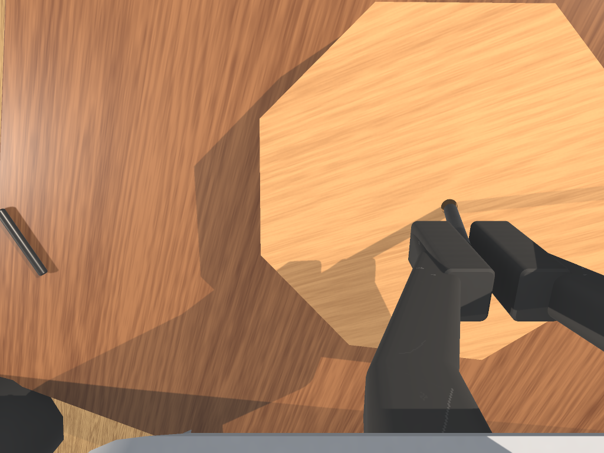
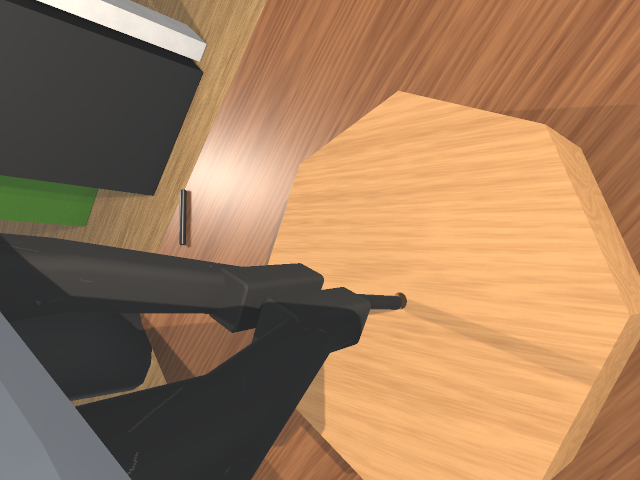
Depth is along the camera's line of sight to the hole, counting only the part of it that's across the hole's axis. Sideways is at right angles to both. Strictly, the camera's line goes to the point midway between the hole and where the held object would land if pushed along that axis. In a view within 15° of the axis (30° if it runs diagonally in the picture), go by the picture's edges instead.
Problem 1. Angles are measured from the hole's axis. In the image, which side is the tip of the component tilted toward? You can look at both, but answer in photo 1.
Right

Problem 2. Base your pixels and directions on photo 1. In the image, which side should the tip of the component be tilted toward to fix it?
Left

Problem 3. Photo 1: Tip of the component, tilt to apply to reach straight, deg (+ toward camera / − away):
4°

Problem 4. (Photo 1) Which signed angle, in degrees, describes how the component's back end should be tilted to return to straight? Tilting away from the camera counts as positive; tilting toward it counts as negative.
+4°

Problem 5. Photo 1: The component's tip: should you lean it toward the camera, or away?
toward
